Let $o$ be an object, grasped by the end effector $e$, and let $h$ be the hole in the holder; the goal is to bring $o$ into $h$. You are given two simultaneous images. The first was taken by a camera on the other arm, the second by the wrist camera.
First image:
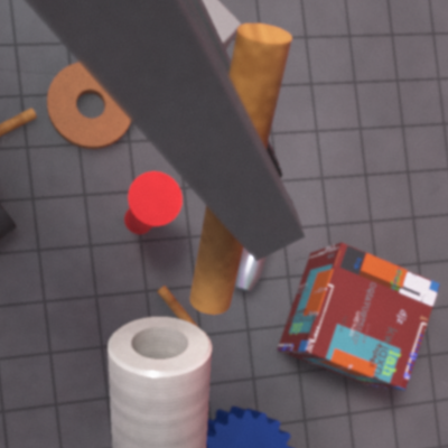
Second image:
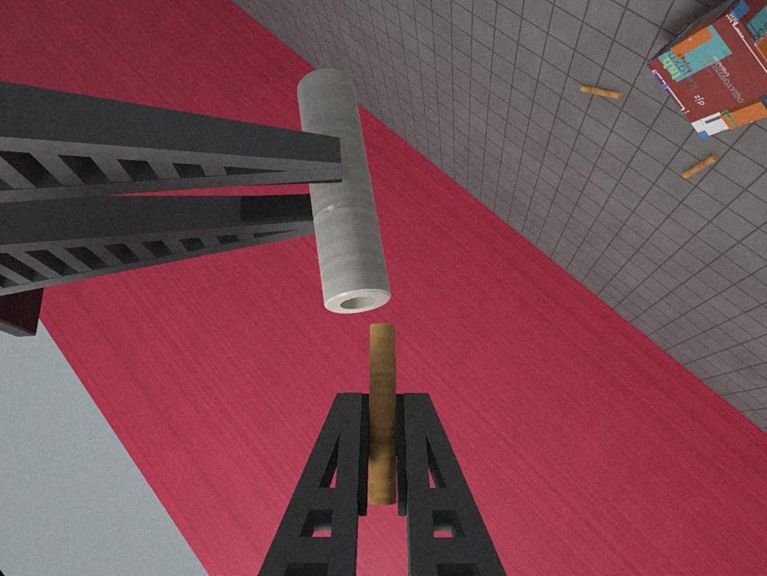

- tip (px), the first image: (210, 300)
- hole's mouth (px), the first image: (159, 342)
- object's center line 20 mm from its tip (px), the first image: (241, 145)
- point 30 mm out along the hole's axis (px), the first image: (161, 70)
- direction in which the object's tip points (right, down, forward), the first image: [-0.12, 0.74, 0.66]
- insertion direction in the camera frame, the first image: [-0.02, 0.84, 0.54]
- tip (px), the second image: (382, 325)
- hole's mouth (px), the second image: (358, 303)
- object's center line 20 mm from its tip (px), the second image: (382, 436)
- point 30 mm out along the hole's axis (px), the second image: (385, 482)
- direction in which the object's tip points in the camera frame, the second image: [0.00, -0.97, 0.24]
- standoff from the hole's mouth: 3.1 mm
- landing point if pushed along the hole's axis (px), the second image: (380, 309)
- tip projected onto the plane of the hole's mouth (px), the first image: (209, 322)
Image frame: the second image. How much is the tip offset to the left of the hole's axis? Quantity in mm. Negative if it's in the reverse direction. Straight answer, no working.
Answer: -3.8
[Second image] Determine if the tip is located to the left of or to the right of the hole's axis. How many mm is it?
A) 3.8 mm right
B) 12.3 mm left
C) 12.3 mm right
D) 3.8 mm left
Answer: A
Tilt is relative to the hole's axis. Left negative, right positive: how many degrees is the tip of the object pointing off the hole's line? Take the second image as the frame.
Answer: 9°
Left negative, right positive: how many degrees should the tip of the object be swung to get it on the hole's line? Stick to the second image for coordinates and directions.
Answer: -9°
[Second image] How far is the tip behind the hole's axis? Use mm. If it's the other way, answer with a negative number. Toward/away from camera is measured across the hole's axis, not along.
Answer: +6.2
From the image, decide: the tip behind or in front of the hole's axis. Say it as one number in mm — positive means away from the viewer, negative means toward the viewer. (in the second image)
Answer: +6.2
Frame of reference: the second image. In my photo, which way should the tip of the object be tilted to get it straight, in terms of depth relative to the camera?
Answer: Away from the camera
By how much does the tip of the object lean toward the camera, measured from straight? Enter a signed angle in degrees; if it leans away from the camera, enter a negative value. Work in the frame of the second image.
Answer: 5°
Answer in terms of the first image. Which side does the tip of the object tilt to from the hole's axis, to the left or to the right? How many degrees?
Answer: 6° left
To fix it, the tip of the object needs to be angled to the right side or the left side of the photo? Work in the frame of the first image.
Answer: It needs to be angled to the right side.
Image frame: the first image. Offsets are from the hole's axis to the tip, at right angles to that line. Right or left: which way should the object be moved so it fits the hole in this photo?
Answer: left
